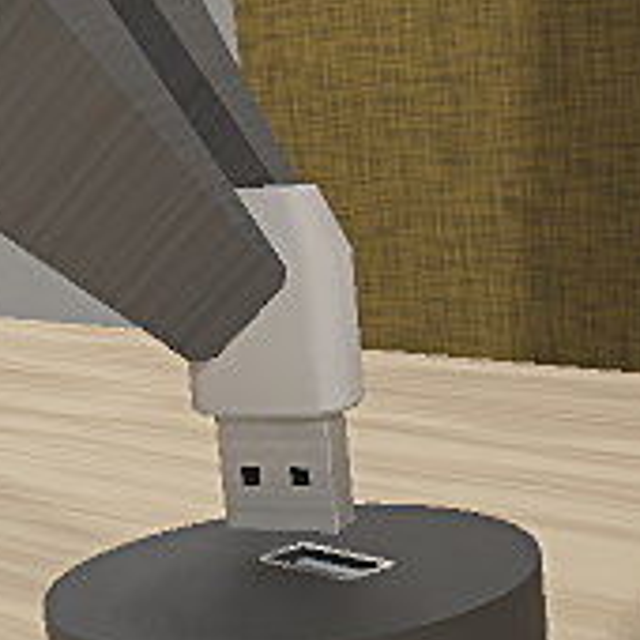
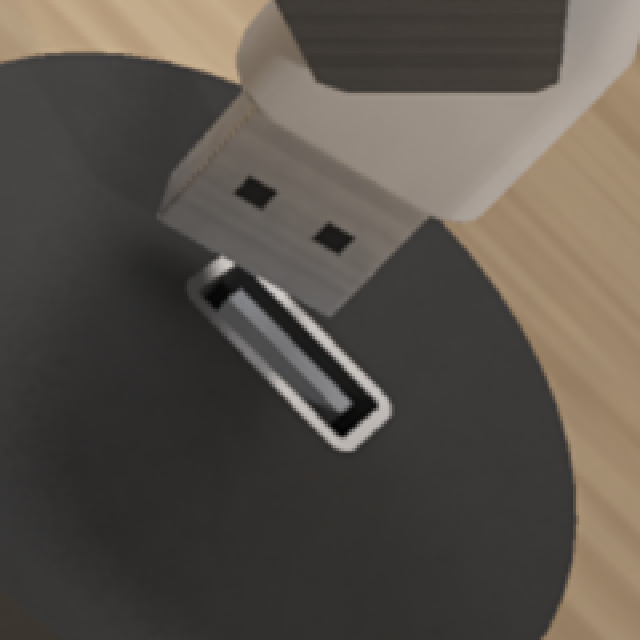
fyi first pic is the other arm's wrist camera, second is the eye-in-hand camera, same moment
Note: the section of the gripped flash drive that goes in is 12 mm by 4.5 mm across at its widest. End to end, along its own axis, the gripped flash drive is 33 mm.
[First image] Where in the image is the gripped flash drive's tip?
[291, 526]
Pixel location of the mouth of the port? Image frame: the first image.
[324, 561]
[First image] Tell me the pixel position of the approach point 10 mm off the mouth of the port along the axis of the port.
[313, 460]
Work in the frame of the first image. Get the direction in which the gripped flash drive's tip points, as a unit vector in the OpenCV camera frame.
[0.12, 0.96, 0.26]
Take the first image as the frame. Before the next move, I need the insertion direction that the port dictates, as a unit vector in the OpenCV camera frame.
[0.13, 0.96, 0.25]
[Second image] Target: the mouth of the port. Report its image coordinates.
[289, 349]
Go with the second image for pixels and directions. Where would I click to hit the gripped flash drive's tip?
[250, 246]
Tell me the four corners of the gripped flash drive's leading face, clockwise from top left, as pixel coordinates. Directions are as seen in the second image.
[171, 172], [341, 270], [329, 320], [153, 221]
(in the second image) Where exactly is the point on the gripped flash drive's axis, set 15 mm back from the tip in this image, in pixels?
[390, 94]
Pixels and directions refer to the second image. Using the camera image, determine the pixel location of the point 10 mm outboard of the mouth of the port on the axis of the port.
[381, 252]
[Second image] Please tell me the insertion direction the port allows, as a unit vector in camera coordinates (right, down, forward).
[-0.63, 0.60, 0.49]
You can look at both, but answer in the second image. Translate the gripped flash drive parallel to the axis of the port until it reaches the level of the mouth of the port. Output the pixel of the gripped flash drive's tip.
[230, 269]
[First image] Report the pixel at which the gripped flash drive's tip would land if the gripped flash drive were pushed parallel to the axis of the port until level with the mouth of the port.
[293, 549]
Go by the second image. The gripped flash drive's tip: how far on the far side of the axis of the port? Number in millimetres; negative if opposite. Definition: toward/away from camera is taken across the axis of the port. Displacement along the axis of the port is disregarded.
+1.9
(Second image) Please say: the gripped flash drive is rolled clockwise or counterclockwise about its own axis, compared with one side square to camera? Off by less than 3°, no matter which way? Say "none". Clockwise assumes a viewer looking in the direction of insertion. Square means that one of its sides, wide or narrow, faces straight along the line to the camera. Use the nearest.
counterclockwise
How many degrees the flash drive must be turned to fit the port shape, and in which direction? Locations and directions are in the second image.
25° clockwise
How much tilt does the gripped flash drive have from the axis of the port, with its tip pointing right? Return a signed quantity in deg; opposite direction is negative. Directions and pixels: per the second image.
-1
